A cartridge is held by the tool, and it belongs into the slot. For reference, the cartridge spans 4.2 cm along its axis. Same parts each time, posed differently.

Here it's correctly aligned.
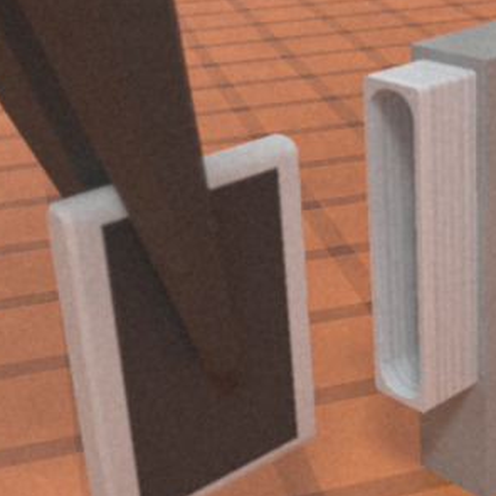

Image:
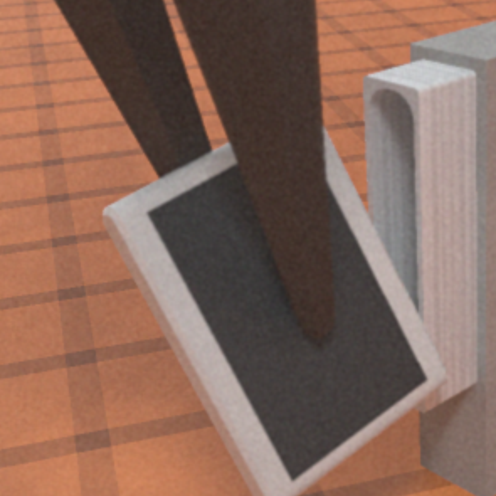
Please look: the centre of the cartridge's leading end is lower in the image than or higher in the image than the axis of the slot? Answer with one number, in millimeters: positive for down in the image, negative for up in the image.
-2
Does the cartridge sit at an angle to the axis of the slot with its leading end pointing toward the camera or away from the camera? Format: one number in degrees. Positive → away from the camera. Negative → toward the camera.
-8
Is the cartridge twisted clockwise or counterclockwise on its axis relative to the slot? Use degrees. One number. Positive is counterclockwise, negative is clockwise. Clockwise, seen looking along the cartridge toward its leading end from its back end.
25
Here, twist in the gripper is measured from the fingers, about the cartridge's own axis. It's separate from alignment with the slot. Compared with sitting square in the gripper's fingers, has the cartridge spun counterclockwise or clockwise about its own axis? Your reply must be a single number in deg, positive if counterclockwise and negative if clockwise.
25
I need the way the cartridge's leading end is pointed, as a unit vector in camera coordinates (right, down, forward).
[0.72, -0.46, 0.52]
